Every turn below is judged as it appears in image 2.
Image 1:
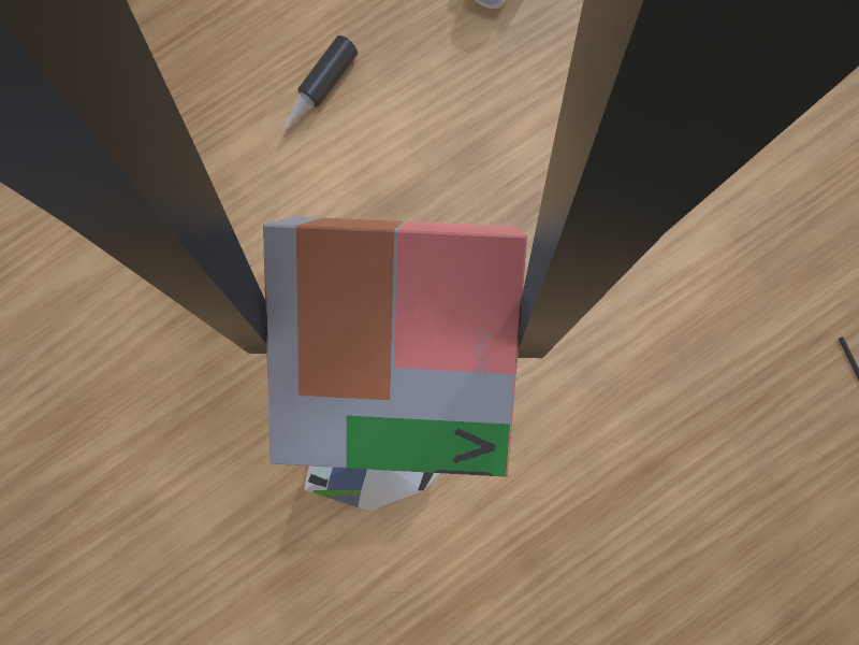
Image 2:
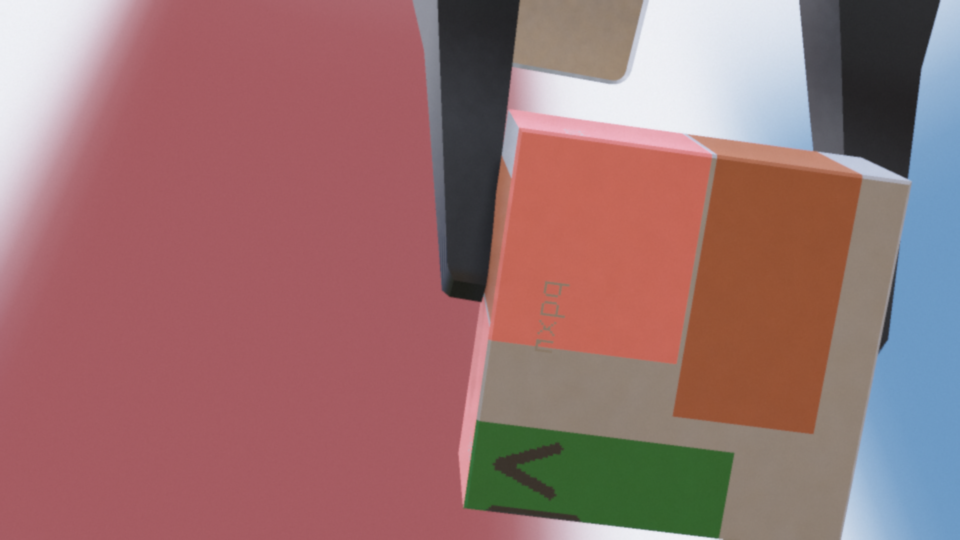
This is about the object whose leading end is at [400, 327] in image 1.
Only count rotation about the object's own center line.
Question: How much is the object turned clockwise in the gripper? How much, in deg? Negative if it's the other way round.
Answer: -2
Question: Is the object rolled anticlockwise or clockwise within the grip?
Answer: anticlockwise
